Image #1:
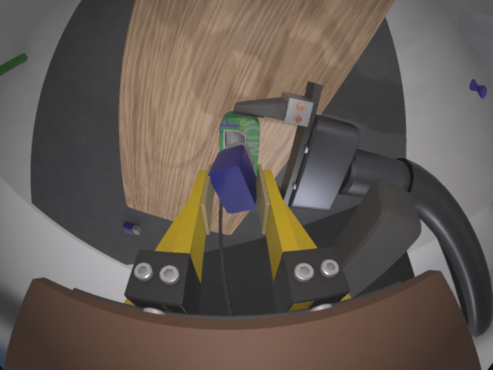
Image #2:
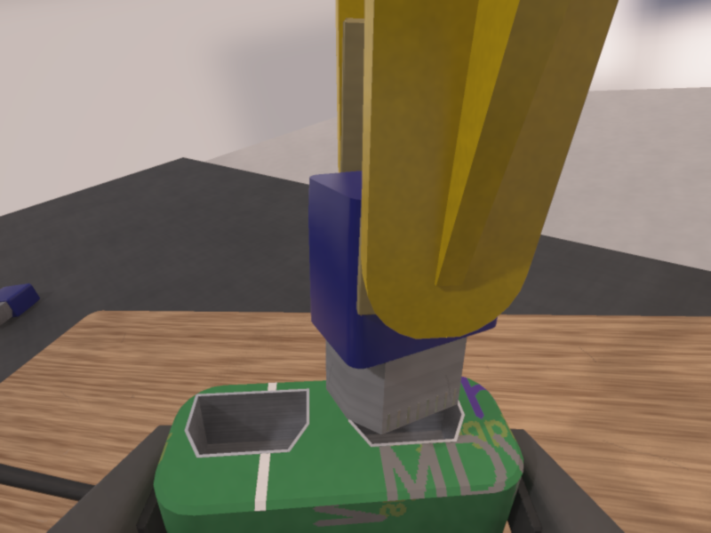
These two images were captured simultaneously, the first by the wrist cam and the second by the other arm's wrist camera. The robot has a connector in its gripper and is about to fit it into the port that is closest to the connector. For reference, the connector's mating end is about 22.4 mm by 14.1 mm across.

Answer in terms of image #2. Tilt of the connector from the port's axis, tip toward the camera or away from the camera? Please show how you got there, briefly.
If it were straight, the connector would be seen about 45° from end-on
It's seen about 50° from end-on
Its rear end leans 50 - 45 = 5° away from the camera, so its tip points toward the camera
Answer: Toward
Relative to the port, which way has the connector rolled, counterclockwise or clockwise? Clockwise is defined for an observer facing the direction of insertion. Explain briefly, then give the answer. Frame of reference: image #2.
Across its tip, its midline runs from (343, 414) to (446, 376)
Matched to the port, that would run from (336, 397) to (458, 391)
So it's rolled about 22° counterclockwise
Answer: Counterclockwise
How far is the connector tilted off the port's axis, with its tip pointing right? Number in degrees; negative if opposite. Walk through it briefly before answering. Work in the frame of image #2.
Tip at (398, 394)
10 mm back along its center line: (401, 348)
If it were straight, that would be at (402, 351)
The difference has a component of 1.6 px left
At about 5.87 px/mm, that's 1.6 / 5.87 = 0.3 mm
Its rear end leans asin(0.3 / 10) = 2° that way, so its tip points right
Answer: 2
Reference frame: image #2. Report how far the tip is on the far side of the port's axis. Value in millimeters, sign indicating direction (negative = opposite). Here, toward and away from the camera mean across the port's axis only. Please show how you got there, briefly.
Image #2: tip at (398, 394), port at (405, 411)
Image #1: tip at (241, 156), port at (234, 145)
Let g be the gap along the axis, d the offset away from image #2's camera, and s the offset to the right in image #2
s ≈ -1.8 mm
In image #2 it looks 2.8 mm out along the axis: 0.68 g + 0.73 d + 0.01 s = 2.8
In image #1 it looks 5.5 mm across the axis (right is positive): -0.98 d + 0.18 s = 5.5
Solving: g = 10.5 mm, d = -5.9 mm
Answer: -5.9
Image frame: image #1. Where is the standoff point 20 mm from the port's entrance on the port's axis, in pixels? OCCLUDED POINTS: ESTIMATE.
(232, 158)
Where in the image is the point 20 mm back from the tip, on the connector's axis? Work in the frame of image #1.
(237, 172)
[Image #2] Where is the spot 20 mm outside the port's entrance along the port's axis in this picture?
(415, 333)
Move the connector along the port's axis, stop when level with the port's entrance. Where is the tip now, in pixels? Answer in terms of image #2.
(394, 434)
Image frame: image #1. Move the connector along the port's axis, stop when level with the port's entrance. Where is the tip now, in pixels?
(241, 150)
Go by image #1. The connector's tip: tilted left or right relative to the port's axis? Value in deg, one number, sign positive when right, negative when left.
5
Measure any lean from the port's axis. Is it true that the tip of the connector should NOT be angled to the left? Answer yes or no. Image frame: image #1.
no
